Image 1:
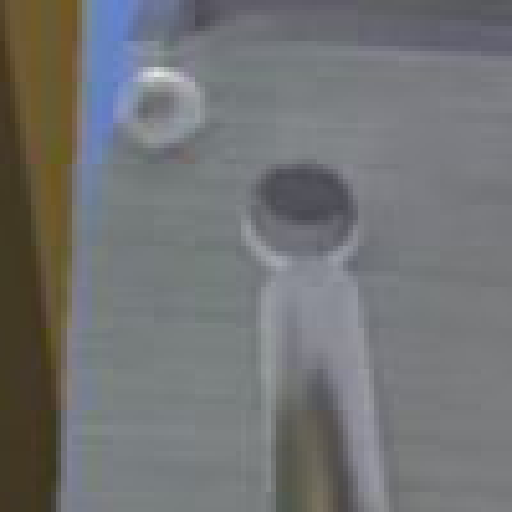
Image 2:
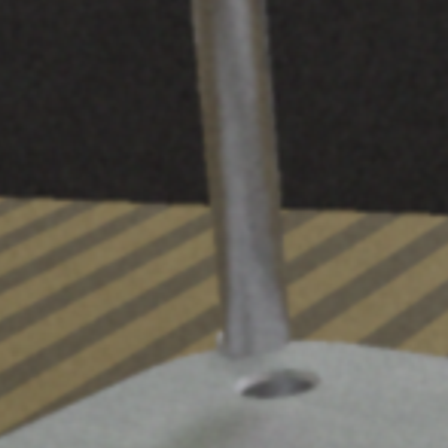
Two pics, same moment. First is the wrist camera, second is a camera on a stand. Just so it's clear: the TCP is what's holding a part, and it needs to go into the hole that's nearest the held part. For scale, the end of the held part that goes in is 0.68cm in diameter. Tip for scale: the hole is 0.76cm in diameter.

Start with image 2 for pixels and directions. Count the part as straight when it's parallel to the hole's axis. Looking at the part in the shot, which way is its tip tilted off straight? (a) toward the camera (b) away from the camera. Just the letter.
b
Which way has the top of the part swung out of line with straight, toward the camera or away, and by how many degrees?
Toward the camera, 6°
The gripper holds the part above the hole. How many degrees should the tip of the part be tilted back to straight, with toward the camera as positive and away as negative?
+6°
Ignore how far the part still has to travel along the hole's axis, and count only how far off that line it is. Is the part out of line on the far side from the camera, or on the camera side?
On the camera side, 3.3 mm.
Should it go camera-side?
No.
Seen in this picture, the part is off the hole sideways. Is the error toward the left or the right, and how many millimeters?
Toward the left, 1.6 mm
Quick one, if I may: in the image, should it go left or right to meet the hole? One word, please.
right
